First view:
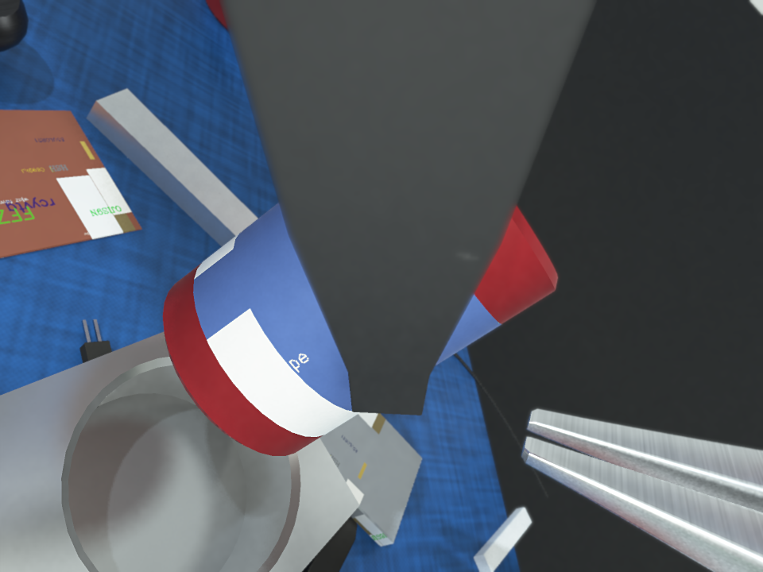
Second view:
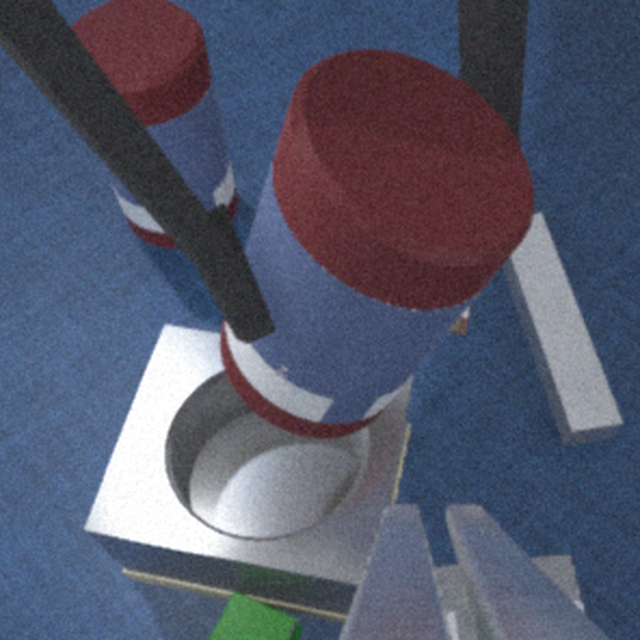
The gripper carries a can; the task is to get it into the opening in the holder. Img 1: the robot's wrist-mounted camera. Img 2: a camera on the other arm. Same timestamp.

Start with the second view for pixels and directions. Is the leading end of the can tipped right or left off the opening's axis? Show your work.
Leading end at (308, 360)
50 mm back along its center line: (372, 241)
If it were straight, that would be at (291, 225)
The difference has a component of 77.6 px right
At about 4.43 px/mm, that's 77.6 / 4.43 = 17.5 mm
Its rear end leans asin(17.5 / 50) = 20° that way, so its leading end points left
Final answer: Left

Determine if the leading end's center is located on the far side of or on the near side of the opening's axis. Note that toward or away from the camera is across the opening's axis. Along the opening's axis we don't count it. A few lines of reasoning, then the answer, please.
The second view: leading end at (308, 360), opening at (266, 444)
The first view: leading end at (241, 365), opening at (200, 470)
Let g be the gap along the axis, d the offset away from the second view's camera, and s the offset to the right in the second view
s ≈ 17.3 mm
In the second view it looks 20.5 mm out along the axis: 0.5 g + 0.86 d - 0.07 s = 20.5
In the first view it looks 18.2 mm out along the axis: 0.5 g - 0.46 d + 0.74 s = 18.2
Solving: g = 22.2 mm, d = 12.4 mm
Final answer: Far side

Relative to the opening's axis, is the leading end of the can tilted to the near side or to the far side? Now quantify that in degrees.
6° to the far side

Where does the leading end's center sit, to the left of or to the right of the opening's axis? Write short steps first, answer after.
Leading end at (308, 360), opening at (266, 444)
Gap along the axis ≈ 22.3 mm
Pushed straight in, it lands at (313, 402)
Its miss has a component of 54.1 px right
Scale that way ≈ 3.14 px/mm
Offset = 54.1 / 3.14 = 17.2 mm
Final answer: Right
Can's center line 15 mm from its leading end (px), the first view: (285, 334)
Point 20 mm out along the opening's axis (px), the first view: (241, 450)
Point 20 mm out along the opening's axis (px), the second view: (256, 410)
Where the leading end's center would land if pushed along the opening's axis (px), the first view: (198, 393)

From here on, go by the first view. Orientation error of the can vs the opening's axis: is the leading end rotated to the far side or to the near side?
Near side

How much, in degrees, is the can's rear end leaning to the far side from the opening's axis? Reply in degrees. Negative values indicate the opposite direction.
+21
